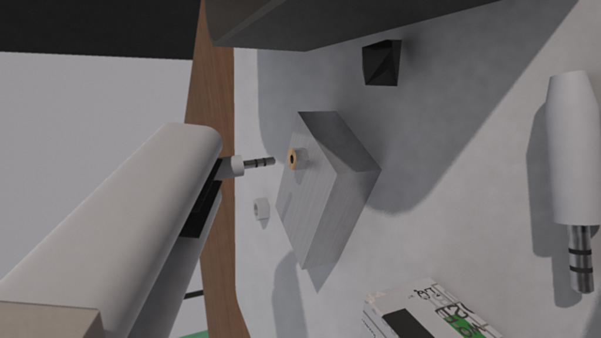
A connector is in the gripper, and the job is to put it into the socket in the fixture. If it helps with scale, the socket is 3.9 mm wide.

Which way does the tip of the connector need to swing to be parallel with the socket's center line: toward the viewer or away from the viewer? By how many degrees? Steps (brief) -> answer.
If it were straight, the connector would be seen about 71° from end-on
It's seen about 72° from end-on
Its rear end leans 72 - 71 = 1° away from the viewer, so its tip points toward the viewer
Answer: 1 degree away

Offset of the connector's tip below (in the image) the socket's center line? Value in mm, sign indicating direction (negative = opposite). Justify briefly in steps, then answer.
Tip at (274, 160), socket at (291, 159)
Gap along the axis ≈ 7.8 mm
Pushed straight in, it lands at (292, 159)
Its miss has a component of 0.0 px toward the bottom of the picture
Scale that way ≈ 2.36 px/mm
Offset = 0.0 / 2.36 = 0.0 mm
Answer: 0.0

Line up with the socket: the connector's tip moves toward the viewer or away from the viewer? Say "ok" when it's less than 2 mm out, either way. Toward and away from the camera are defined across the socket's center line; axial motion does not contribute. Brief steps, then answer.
Tip at (274, 160), socket at (291, 159)
Gap along the axis ≈ 7.8 mm
Pushed straight in, it lands at (292, 159)
Its miss has a component of 0.0 px toward the viewer
Scale that way ≈ 0.9 px/mm
Offset = 0.0 / 0.9 = 0.0 mm
Answer: ok

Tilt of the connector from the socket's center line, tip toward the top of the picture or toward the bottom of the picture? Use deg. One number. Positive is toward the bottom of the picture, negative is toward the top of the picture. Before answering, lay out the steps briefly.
Tip at (274, 160)
20 mm back along its center line: (226, 167)
If it were straight, that would be at (226, 164)
The difference has a component of 3.3 px toward the bottom of the picture
At about 2.55 px/mm, that's 3.3 / 2.55 = 1.3 mm
Its rear end leans asin(1.3 / 20) = 4° that way, so its tip points toward the top of the picture
Answer: -4

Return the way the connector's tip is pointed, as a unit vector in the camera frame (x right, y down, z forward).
[0.92, -0.15, 0.37]

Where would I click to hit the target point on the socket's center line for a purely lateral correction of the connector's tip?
(274, 160)
